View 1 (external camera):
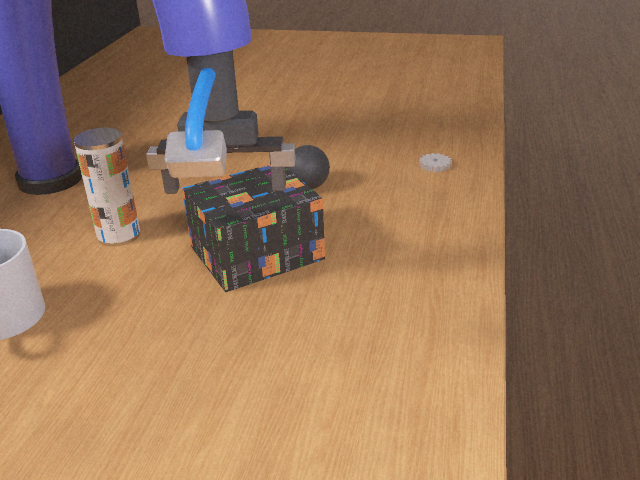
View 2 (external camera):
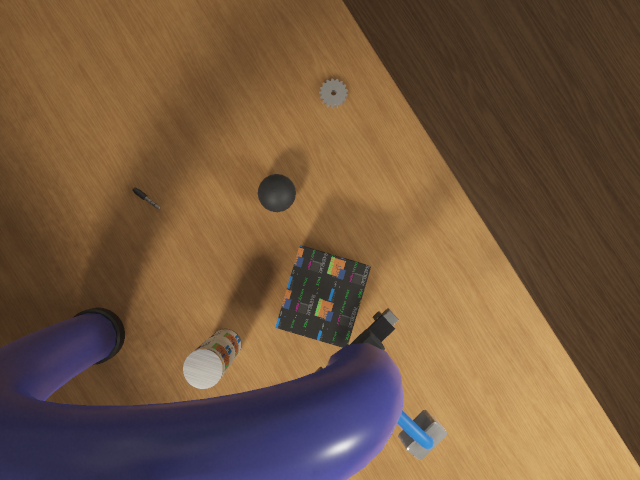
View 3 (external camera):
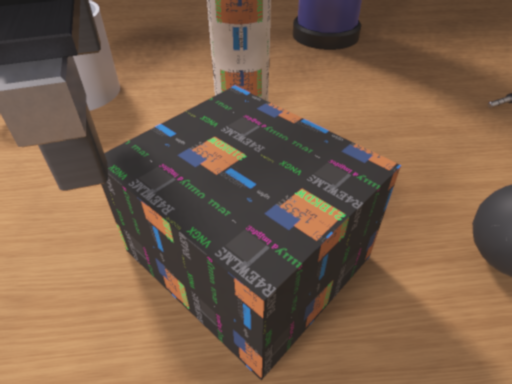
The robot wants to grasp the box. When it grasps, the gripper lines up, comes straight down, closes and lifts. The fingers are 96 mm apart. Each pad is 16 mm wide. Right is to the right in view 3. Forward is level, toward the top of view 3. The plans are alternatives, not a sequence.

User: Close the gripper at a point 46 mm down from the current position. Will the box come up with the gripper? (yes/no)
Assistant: no

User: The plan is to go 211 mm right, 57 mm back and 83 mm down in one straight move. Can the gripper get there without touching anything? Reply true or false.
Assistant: false

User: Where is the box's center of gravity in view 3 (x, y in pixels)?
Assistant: (246, 213)

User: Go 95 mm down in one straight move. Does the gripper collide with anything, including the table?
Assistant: Yes

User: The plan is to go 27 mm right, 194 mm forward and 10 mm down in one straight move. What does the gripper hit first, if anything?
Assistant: Nothing
